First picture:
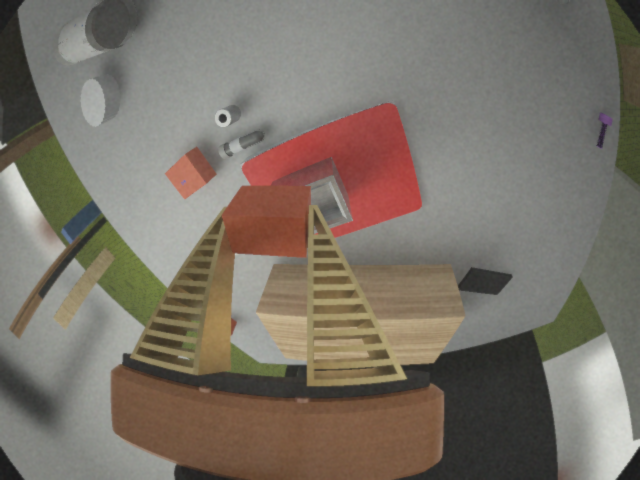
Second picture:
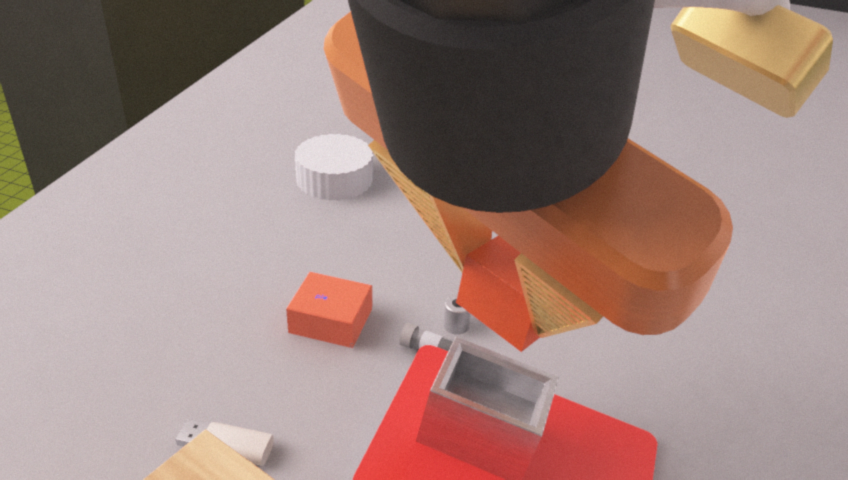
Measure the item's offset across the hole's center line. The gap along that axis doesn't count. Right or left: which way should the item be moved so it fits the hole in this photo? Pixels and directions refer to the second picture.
right
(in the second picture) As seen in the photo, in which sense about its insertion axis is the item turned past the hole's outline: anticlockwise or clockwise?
clockwise
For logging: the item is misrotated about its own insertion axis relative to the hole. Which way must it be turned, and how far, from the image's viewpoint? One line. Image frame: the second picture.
counterclockwise 24 degrees
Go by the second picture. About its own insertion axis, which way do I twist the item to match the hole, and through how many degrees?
Counterclockwise, through 24 degrees.
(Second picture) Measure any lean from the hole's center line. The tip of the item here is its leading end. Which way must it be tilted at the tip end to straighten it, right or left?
left
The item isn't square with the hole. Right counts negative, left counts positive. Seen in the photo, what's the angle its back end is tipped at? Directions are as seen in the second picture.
3°
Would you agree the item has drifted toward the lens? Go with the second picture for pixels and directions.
No
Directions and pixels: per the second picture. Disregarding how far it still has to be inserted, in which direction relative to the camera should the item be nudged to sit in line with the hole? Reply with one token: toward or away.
toward
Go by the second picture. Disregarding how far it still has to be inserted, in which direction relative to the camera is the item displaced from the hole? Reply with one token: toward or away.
away
